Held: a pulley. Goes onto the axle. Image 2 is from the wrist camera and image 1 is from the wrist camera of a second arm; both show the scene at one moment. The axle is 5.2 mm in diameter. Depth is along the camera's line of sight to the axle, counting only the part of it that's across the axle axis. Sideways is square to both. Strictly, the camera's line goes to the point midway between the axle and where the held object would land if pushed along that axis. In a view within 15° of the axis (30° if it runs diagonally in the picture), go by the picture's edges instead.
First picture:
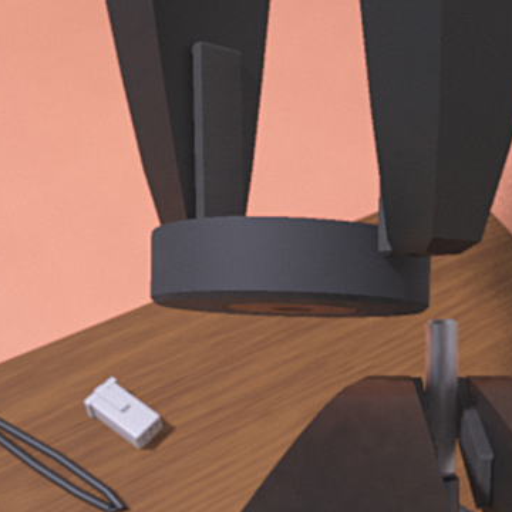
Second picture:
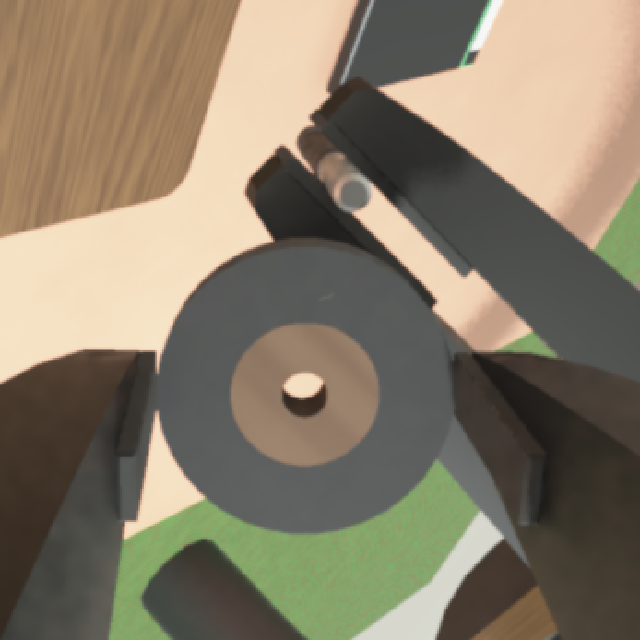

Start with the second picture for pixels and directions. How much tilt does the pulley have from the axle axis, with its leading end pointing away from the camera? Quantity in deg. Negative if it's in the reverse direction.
5
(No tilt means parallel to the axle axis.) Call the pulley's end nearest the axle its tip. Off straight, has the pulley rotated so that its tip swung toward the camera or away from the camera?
Away from the camera
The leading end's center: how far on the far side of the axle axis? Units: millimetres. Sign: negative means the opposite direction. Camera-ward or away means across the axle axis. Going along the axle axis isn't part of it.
21
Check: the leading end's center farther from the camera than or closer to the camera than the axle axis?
farther
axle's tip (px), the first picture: (442, 319)
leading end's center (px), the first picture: (292, 309)
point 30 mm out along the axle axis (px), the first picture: (443, 127)
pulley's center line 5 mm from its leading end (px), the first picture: (292, 274)
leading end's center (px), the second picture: (302, 376)
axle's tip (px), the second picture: (353, 193)
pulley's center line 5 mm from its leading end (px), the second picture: (303, 386)
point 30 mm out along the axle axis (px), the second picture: (388, 238)
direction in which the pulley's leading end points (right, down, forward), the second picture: [0.04, -0.24, 0.97]
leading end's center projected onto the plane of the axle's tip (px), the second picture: (301, 372)
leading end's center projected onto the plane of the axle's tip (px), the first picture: (292, 321)
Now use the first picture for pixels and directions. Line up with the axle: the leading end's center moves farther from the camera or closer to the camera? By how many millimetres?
13 mm farther
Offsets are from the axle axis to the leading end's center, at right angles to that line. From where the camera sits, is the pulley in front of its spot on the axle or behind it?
in front
